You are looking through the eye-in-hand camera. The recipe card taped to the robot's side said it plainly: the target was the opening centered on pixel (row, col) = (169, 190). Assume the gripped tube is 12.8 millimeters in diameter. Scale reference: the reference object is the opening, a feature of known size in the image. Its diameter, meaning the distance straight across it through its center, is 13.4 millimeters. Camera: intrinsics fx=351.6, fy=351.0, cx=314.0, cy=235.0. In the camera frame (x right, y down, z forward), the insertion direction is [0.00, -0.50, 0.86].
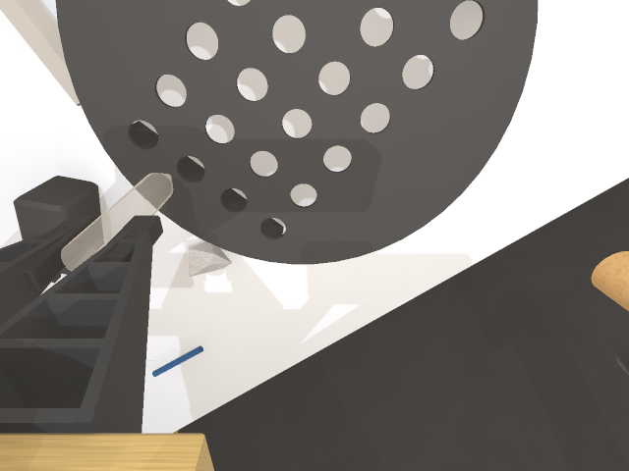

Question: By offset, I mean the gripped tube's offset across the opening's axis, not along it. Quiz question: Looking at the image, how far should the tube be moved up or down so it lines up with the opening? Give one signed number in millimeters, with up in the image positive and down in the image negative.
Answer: +1.3 mm
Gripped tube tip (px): (167, 177)
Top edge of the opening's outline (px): (188, 156)
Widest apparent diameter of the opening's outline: 30 px
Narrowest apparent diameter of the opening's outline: 25 px
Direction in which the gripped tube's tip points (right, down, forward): [0.00, -0.50, 0.86]
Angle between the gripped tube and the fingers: 0.0 deg
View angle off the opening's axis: 27.2 deg
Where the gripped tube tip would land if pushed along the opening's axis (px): (172, 172)
